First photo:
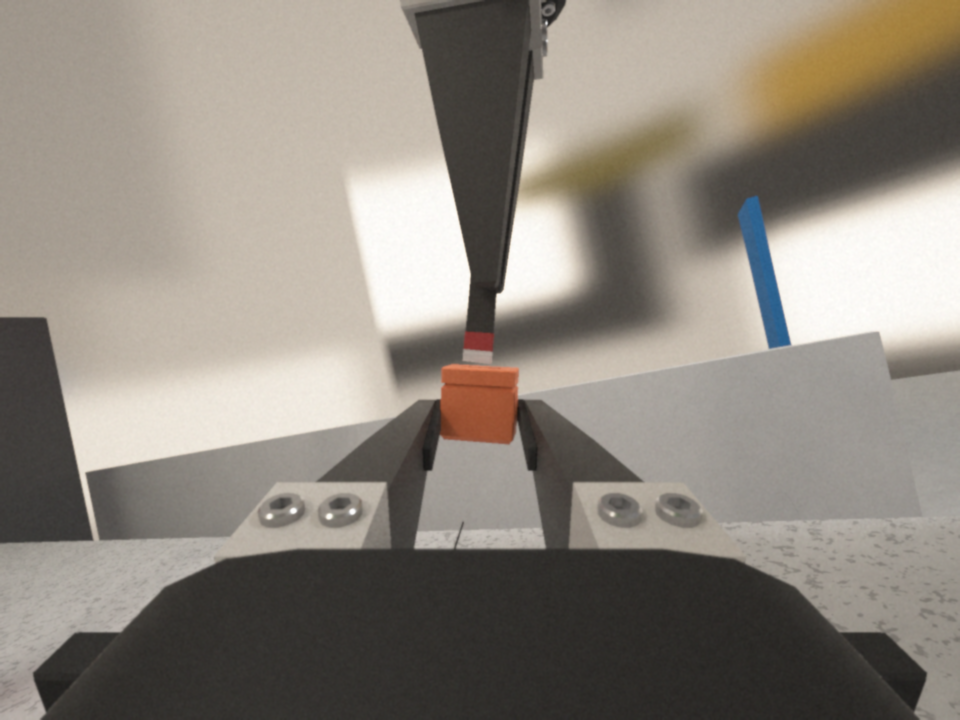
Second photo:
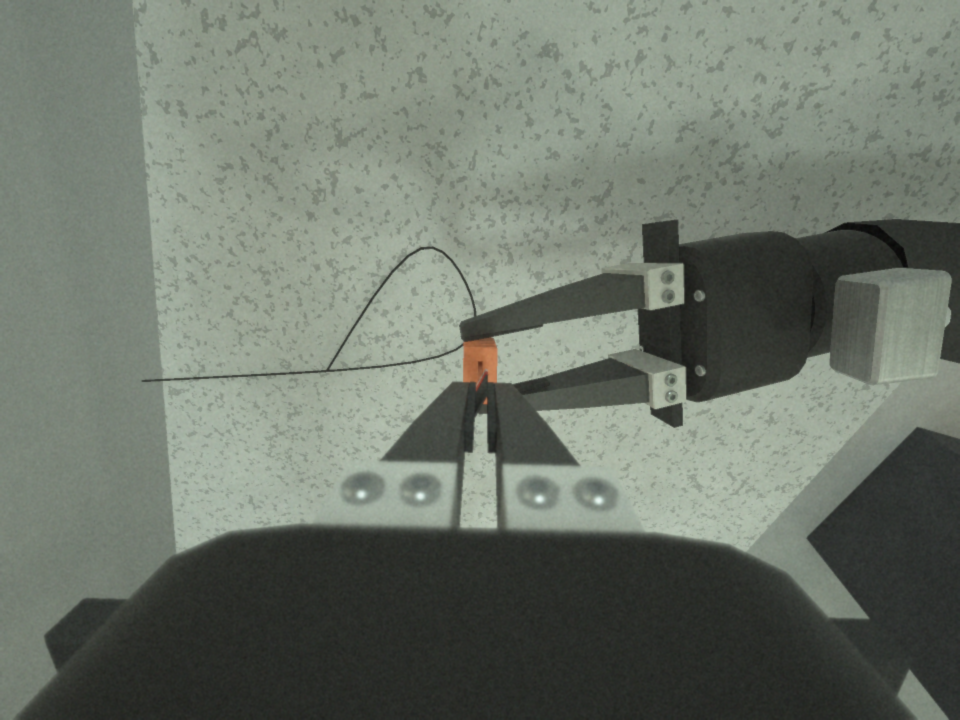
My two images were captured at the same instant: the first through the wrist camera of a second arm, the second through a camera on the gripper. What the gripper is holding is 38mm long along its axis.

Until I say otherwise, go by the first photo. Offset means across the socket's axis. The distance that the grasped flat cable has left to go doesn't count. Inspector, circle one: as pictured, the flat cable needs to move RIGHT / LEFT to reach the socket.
Right

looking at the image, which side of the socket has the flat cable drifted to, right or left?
left

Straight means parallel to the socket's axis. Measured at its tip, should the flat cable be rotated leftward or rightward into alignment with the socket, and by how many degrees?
Rightward, 3°

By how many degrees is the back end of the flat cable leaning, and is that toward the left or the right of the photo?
3°, toward the right.

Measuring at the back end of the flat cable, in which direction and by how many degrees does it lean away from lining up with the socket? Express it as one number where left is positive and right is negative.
-3°

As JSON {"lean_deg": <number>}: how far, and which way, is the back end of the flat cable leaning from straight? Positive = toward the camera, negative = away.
{"lean_deg": -2}
